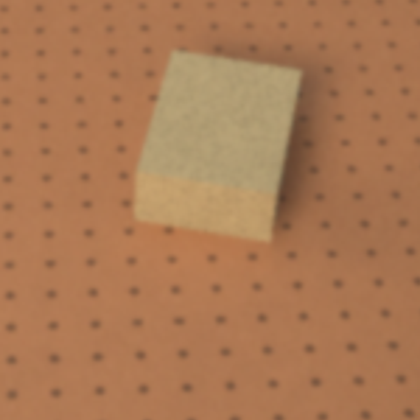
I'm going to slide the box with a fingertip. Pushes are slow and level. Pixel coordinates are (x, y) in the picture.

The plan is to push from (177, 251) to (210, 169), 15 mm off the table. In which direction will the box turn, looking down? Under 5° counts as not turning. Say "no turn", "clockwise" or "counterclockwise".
no turn
